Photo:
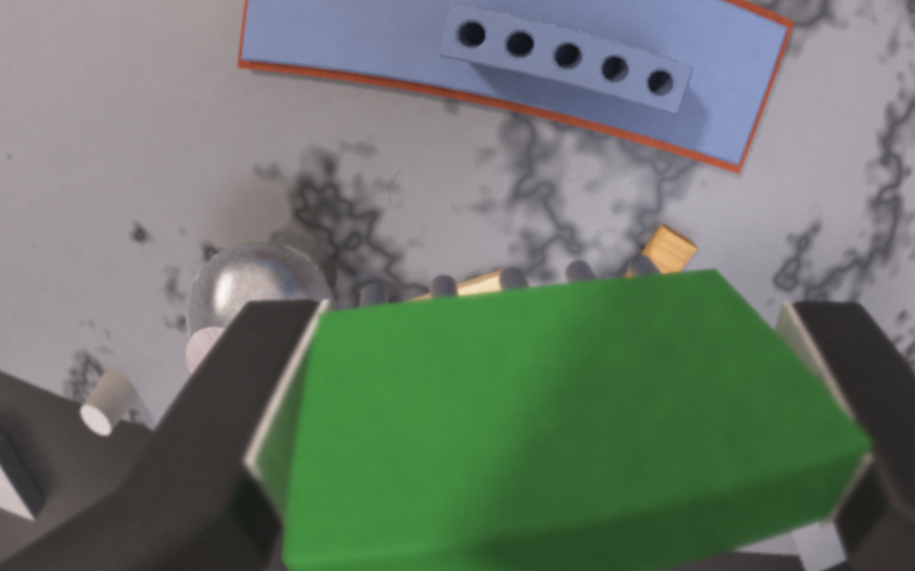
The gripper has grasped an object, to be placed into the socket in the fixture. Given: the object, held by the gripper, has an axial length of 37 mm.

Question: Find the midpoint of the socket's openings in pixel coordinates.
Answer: (568, 57)
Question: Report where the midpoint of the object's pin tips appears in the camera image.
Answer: (511, 278)
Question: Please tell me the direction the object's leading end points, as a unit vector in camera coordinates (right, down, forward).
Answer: [-0.22, -0.56, 0.80]
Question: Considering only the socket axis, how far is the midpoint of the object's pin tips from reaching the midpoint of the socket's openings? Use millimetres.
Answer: Unclear from nearly end-on: probably 34 to 45 mm. A side view would help.
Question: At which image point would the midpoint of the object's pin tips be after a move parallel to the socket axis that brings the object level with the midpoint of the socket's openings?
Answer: (516, 186)
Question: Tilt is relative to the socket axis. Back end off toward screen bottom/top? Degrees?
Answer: Toward screen bottom, 2°
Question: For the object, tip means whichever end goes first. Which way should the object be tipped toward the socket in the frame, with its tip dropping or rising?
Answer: dropping
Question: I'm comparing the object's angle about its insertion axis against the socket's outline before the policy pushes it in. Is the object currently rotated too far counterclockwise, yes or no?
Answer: Yes.
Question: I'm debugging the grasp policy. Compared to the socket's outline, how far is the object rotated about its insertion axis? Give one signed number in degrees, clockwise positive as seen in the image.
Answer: -14°
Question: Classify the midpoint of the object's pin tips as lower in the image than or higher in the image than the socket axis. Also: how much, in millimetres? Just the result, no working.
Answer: Lower, 23 mm
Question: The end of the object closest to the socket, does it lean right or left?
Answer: It leans left.
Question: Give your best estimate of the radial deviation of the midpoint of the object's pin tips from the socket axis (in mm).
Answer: 24 mm
